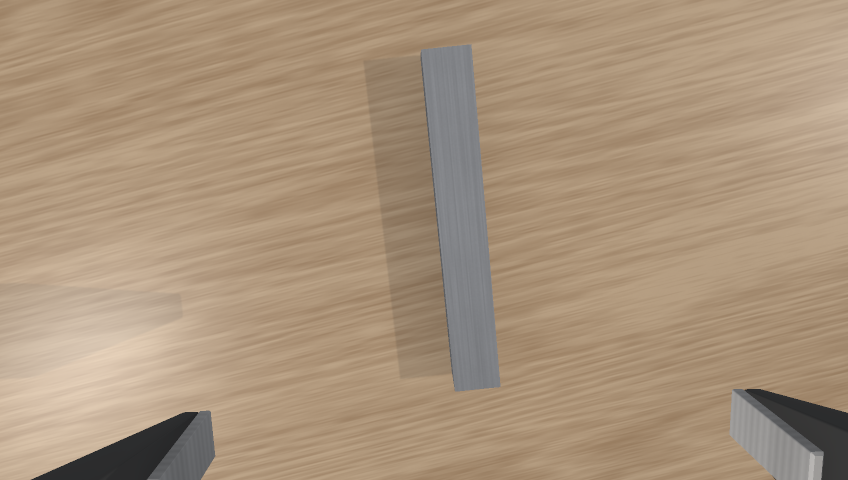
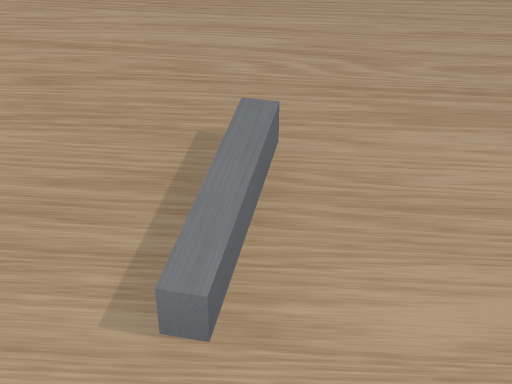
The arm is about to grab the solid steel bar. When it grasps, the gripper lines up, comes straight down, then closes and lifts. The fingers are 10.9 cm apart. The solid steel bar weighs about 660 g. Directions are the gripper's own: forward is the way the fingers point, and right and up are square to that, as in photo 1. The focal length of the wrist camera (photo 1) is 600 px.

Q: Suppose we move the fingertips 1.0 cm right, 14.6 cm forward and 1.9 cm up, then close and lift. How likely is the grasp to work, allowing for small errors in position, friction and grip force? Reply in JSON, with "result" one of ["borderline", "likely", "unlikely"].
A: {"result": "borderline"}

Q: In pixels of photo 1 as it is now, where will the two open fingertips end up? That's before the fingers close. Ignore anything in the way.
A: (340, 231) and (585, 221)

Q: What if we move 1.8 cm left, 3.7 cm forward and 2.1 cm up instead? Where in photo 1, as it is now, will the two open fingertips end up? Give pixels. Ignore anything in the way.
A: (182, 291) and (593, 275)

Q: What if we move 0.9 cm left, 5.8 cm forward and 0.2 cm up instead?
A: (246, 333) and (601, 318)

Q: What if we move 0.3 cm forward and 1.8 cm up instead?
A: (209, 347) and (727, 326)

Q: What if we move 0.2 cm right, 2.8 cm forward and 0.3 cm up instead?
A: (255, 369) and (681, 352)
